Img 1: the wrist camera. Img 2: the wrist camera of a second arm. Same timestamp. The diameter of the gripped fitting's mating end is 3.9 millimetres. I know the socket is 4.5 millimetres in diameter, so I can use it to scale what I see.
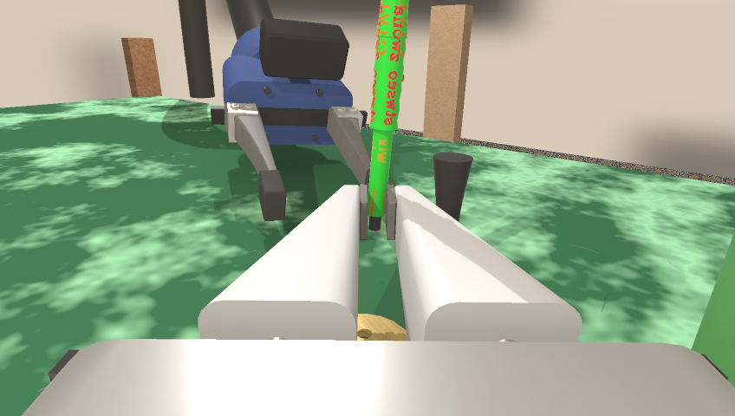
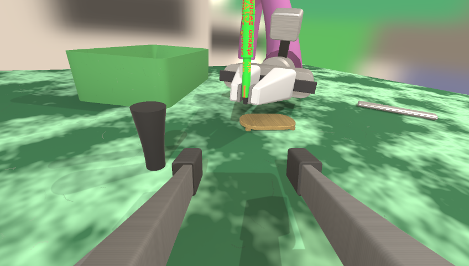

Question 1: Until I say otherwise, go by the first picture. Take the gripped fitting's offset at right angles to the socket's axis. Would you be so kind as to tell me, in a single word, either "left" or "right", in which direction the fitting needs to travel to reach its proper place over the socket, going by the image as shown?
left

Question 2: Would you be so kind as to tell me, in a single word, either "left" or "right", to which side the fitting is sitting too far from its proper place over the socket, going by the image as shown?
right

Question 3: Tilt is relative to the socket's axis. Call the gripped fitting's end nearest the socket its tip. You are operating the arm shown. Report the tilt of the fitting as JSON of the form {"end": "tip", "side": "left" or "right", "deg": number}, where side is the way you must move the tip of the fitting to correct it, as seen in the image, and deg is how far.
{"end": "tip", "side": "right", "deg": 3}

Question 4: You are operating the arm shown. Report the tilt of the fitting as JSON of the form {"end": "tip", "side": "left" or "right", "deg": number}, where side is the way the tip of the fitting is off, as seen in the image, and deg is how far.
{"end": "tip", "side": "left", "deg": 3}

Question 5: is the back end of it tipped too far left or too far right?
right

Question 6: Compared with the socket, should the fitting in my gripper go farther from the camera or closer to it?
It should go closer to the camera.
